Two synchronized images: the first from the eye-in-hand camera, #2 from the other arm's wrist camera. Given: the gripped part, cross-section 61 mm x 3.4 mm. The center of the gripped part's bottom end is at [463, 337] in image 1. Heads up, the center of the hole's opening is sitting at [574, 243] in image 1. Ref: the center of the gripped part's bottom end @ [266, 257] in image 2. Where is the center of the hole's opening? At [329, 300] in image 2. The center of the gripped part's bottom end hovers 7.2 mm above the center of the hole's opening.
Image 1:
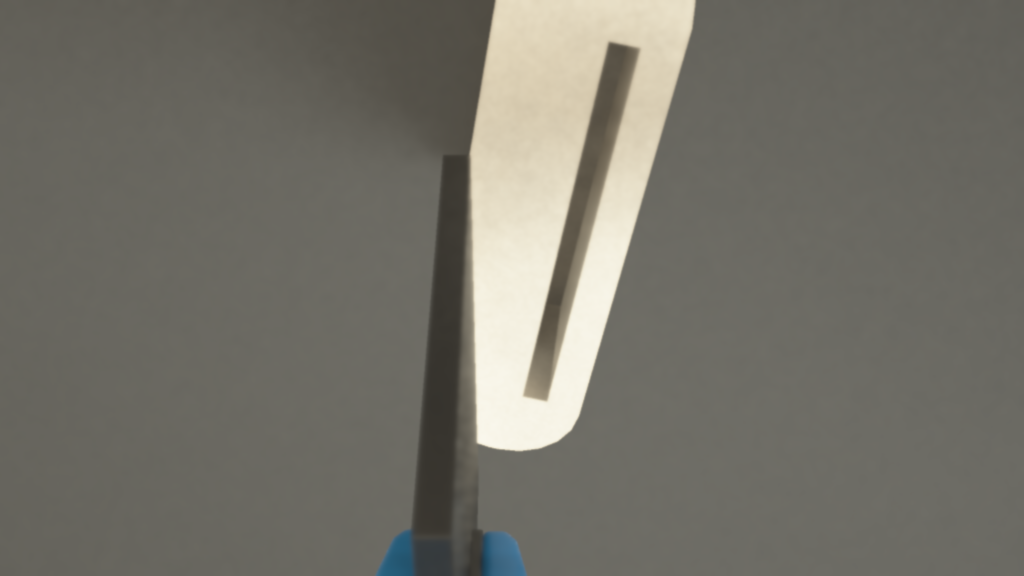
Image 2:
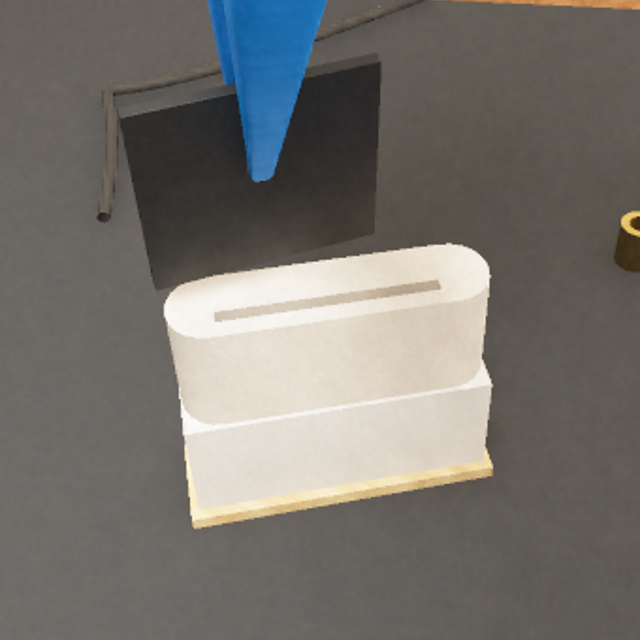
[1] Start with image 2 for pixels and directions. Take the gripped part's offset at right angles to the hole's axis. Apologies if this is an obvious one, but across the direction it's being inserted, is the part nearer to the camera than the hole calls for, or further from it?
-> further
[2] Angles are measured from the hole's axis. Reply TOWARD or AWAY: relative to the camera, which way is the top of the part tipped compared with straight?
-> TOWARD
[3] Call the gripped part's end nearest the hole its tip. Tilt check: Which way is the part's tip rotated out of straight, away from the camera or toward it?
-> The tip is rotated 7° away from the camera.
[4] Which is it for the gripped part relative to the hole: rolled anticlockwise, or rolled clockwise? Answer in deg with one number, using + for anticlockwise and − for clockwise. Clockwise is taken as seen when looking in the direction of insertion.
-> 9
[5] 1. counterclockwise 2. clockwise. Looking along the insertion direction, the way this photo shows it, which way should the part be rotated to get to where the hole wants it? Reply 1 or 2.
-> 2
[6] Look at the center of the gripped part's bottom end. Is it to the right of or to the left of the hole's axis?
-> Left
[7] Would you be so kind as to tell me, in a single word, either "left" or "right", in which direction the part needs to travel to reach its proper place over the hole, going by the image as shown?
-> right
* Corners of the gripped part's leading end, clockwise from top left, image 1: [443, 154], [470, 154], [478, 480], [456, 480]
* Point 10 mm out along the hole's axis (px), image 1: [568, 288]
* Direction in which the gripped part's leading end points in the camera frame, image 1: [0.00, -0.63, 0.78]
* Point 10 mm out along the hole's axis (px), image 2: [327, 272]
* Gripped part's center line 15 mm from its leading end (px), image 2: [263, 219]
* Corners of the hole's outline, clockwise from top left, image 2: [213, 312], [438, 279], [441, 289], [214, 322]
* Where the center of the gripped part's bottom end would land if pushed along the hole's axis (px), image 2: [268, 277]
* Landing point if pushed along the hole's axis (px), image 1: [470, 305]
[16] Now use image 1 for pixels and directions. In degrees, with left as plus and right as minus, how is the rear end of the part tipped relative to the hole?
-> -7°
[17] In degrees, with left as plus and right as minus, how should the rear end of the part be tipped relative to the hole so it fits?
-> +7°
